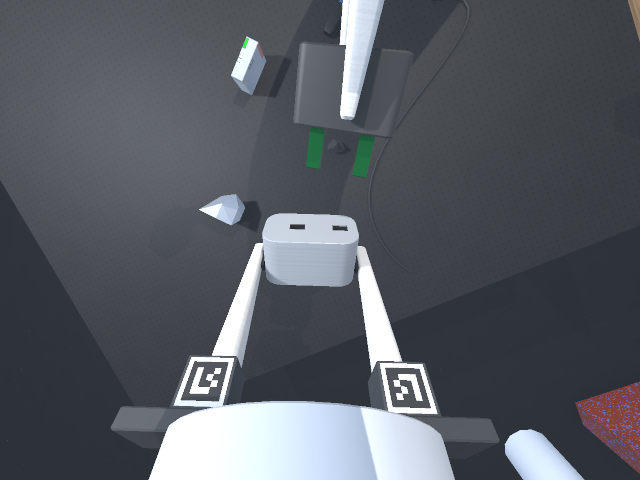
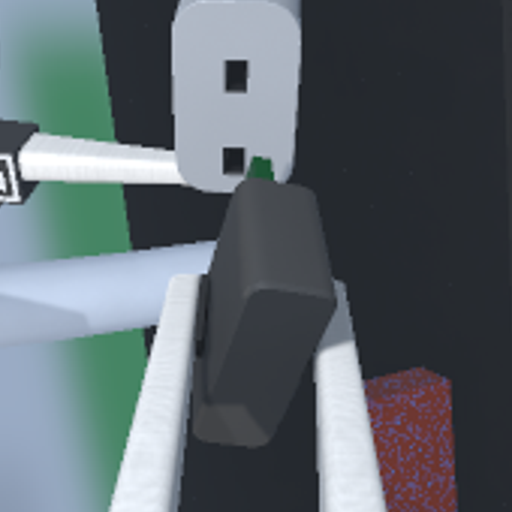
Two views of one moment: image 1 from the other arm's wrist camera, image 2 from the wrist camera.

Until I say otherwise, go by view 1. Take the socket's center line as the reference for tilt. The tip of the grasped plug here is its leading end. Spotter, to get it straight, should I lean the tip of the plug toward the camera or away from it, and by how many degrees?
Away from the camera, 6°

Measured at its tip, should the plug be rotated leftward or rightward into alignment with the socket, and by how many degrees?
Rightward, 5°

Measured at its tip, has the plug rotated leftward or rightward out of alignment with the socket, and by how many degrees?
Leftward, 5°

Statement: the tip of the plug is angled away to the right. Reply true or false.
false

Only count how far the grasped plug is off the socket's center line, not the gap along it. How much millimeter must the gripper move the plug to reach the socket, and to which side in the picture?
6.7 mm to the left

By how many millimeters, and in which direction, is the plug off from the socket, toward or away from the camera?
3.6 mm away from the camera

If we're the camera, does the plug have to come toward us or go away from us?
toward us

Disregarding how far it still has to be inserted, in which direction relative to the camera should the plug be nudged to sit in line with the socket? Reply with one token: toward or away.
toward
